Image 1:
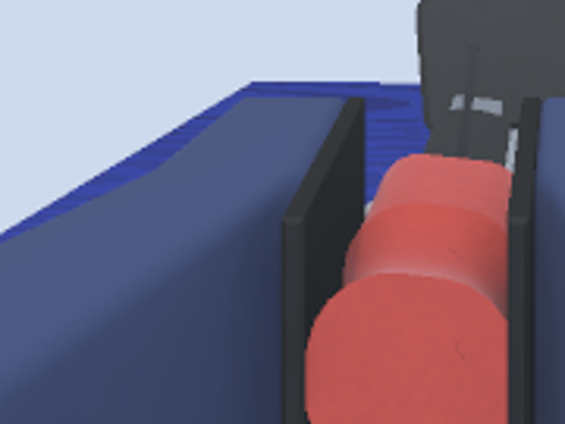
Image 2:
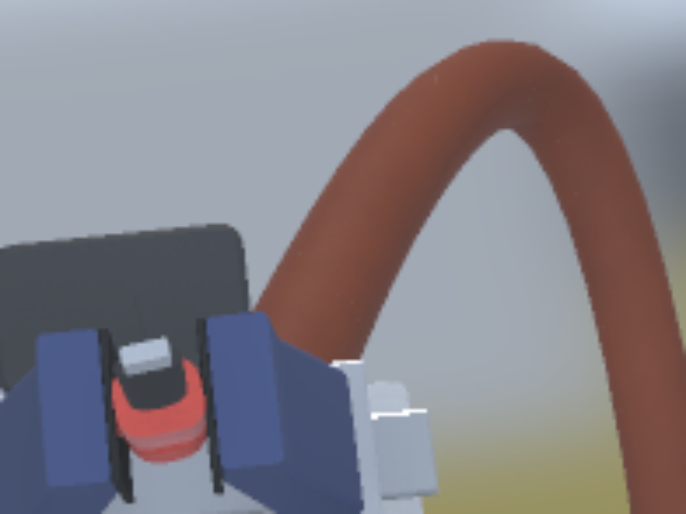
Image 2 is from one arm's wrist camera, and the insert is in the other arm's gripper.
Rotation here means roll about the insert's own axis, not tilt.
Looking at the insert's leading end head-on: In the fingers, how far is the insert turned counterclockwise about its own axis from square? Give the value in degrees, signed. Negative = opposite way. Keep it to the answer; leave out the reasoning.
7
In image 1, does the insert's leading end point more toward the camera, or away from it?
away
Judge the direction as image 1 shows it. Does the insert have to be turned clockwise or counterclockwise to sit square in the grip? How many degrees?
7 deg counterclockwise
